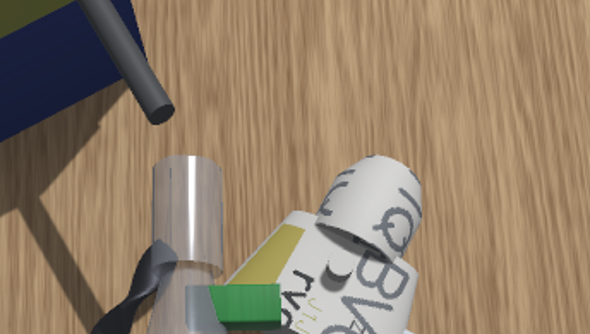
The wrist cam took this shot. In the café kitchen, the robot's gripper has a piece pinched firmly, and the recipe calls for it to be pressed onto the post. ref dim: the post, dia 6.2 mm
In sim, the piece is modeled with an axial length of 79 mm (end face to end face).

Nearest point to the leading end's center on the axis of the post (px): (209, 193)
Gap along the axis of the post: 20 mm
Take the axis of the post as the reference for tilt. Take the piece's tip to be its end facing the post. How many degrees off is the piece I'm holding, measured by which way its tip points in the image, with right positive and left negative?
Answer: 29°
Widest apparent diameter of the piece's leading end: 70 px
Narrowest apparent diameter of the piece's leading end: 32 px
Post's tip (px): (162, 114)
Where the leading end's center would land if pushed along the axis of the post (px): (136, 84)
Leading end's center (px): (187, 170)
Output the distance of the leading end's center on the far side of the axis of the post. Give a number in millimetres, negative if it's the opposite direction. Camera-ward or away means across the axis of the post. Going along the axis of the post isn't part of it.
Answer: -14
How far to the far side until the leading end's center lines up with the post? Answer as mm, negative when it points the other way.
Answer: 14
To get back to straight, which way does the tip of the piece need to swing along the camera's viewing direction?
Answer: Toward the camera
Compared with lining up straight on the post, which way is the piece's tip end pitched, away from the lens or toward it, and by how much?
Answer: Away from the lens, 5°
